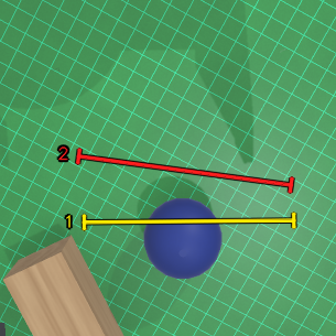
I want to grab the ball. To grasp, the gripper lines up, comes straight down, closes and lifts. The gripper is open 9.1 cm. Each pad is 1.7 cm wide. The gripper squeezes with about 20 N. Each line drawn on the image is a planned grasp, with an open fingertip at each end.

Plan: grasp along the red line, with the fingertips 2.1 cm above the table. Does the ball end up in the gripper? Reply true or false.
false
